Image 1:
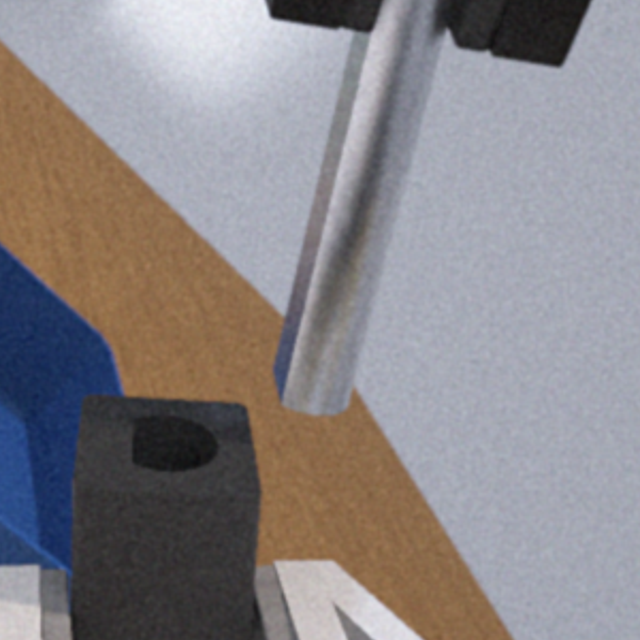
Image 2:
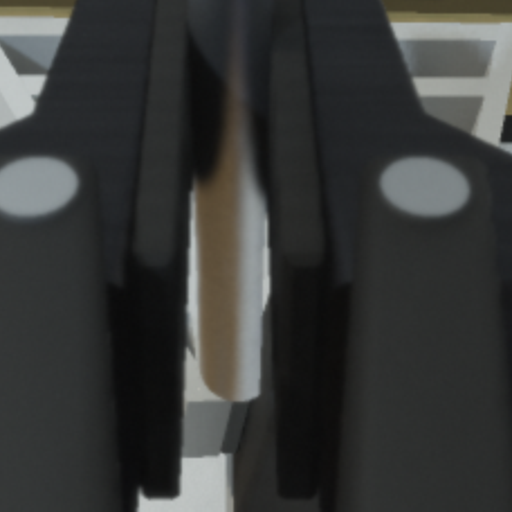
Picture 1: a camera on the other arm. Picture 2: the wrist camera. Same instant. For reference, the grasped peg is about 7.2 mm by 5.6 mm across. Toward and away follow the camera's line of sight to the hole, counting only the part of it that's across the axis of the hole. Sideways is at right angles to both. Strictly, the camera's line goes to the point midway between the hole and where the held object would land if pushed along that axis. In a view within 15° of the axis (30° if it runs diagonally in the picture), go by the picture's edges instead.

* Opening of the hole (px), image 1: (165, 442)
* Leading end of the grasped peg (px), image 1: (302, 391)
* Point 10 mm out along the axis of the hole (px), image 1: (171, 324)
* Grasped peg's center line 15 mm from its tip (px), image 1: (346, 214)
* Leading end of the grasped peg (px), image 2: (237, 363)
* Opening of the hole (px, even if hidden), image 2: (339, 352)
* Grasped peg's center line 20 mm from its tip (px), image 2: (238, 247)
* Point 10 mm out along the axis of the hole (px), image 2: (360, 298)
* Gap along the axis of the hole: 3.1 mm
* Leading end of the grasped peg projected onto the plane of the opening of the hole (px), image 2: (232, 379)
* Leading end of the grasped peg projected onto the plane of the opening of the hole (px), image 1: (299, 426)
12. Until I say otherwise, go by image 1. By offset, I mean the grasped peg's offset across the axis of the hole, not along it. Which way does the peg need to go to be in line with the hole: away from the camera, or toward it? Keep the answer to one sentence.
It needs to go toward the camera.
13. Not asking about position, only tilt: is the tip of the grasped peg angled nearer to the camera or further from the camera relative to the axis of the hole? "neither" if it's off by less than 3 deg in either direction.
neither
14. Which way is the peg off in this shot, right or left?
It's off to the right.
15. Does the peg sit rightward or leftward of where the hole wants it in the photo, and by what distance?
Rightward, 10.3 mm
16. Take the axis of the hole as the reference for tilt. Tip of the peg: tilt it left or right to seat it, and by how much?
Right by 8°
